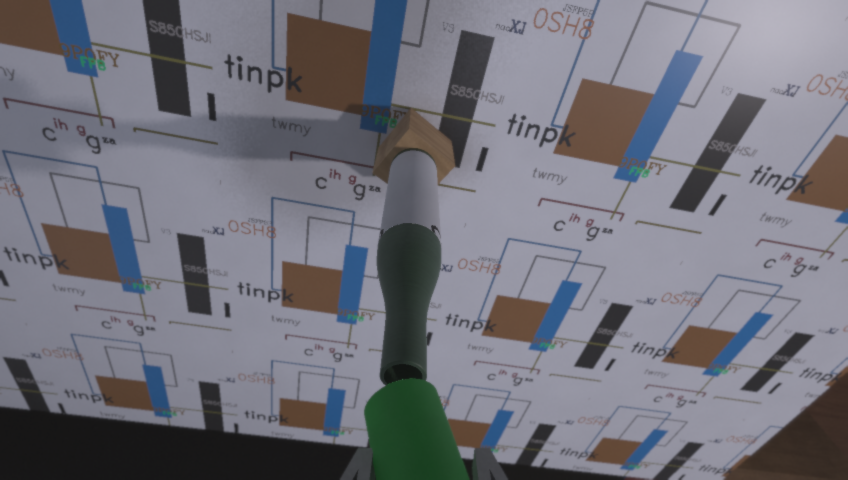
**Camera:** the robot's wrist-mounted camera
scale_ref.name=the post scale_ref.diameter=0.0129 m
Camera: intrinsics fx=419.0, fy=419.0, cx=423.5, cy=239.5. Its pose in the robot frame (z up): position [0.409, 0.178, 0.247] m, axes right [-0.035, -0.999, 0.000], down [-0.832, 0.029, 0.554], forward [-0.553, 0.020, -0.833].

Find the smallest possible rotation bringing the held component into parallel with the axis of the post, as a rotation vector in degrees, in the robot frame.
[-16, 0, 0]
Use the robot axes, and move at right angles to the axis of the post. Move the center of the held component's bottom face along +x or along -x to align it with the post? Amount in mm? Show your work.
Move right ≈ 0.1 mm, along [-0.10, -1.00, 0.00]
Move farther from the camera ≈ 2.3 mm, along [-1.00, 0.10, 0.00]
x: 0.1 × -0.1 + 2.3 × -1.0 = -2.3 mm
=> -x, 2.3 mm
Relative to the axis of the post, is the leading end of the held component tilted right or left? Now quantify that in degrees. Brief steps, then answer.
Leading end at x=401, y=403
10 mm back along its center line: x=411, y=440
If it were straight, that would be at x=399, y=442
The difference has a component of 12.0 px right
At about 4.38 px/mm, that's 12.0 / 4.38 = 2.7 mm
Its tail end leans asin(2.7 / 10) = 16° that way, so its leading end points left
=> Left, 16°
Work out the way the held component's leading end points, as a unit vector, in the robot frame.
[0.00, 0.27, -0.96]
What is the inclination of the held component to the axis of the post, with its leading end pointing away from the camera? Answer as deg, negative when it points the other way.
1
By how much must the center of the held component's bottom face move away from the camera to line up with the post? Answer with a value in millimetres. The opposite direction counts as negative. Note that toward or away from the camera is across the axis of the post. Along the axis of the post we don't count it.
2.3
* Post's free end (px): x=403, y=377
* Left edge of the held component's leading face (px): x=363, y=411
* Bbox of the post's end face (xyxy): [379, 361, 426, 392]
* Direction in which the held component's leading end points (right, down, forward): [-0.27, -0.53, 0.80]
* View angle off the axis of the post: 52°
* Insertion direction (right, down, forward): [0.00, -0.55, 0.83]
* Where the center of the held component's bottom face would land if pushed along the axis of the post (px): x=403, y=371
